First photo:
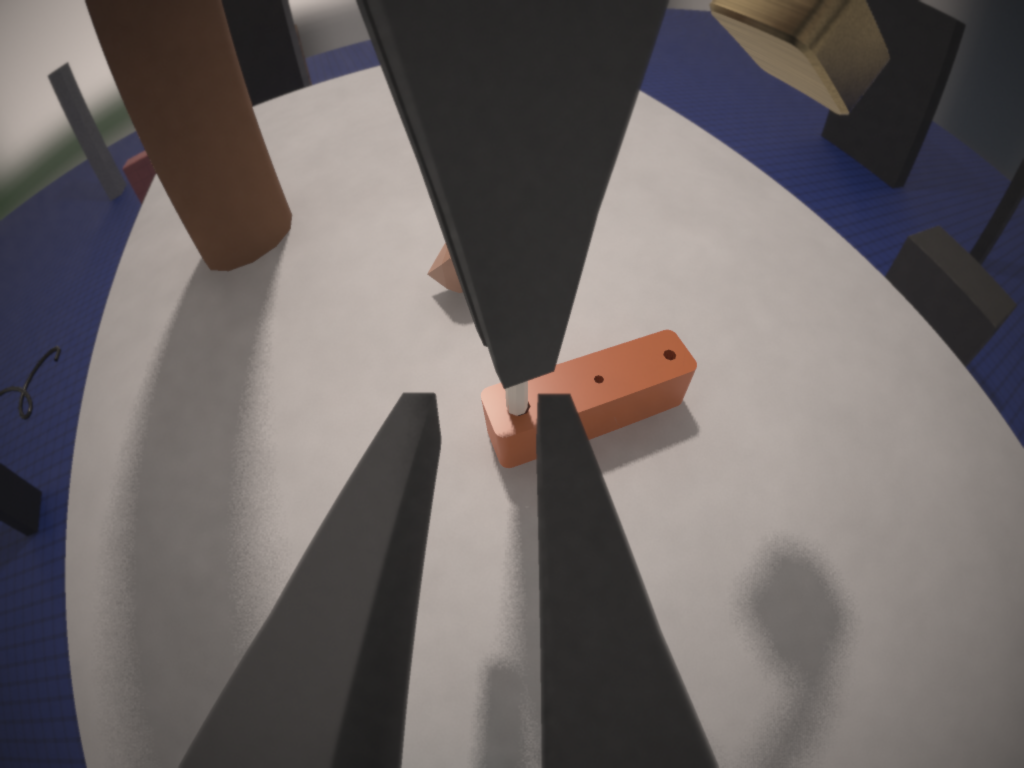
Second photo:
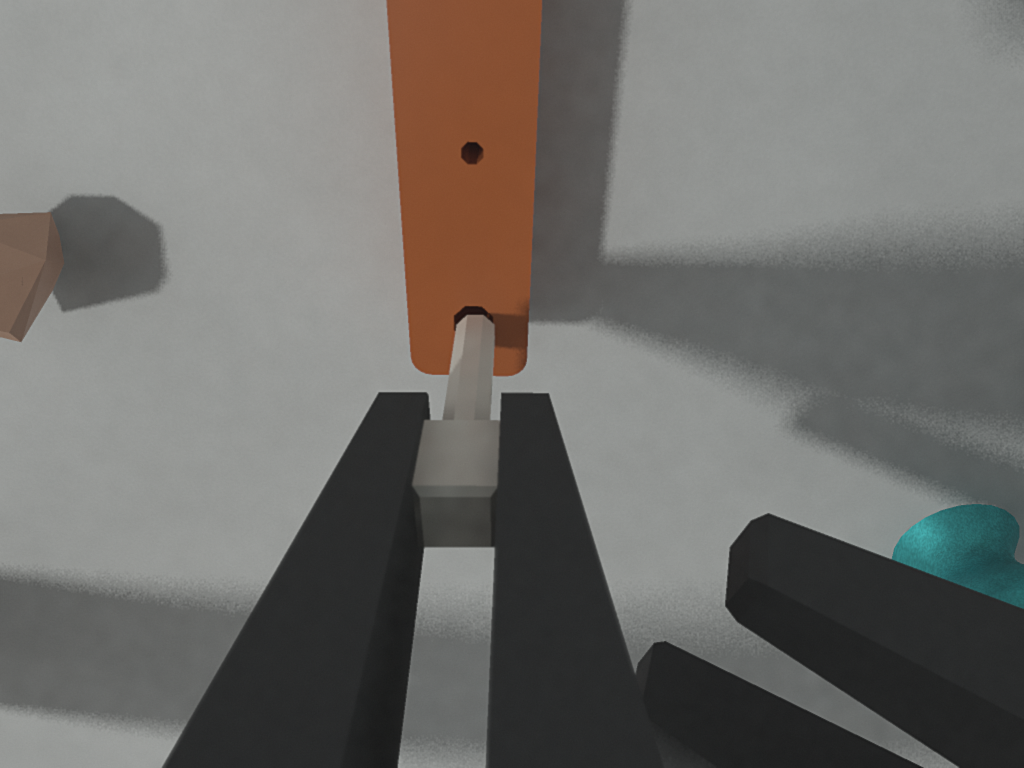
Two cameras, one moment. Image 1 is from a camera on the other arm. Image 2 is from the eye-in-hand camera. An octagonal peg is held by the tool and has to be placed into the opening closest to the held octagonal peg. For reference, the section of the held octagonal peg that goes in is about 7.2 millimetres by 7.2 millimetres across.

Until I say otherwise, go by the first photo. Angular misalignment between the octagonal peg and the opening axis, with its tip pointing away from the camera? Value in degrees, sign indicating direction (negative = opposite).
0
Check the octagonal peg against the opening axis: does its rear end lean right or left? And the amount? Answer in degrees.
Right, 1°
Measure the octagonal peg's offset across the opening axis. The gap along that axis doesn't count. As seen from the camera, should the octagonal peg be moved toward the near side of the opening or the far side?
far
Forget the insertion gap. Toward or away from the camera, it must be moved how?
Away from the camera
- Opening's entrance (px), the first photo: [519, 406]
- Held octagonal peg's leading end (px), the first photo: [516, 406]
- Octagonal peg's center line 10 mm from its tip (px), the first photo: [516, 390]
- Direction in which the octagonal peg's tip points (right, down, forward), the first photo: [0.01, 0.58, 0.82]
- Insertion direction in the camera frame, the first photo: [0.04, 0.57, 0.82]
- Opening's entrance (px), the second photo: [473, 323]
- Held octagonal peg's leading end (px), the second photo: [475, 331]
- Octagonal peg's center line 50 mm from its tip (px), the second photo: [457, 515]
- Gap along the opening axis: 1.2 mm
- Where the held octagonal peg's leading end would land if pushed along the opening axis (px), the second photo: [476, 328]
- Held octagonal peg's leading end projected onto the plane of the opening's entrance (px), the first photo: [517, 408]
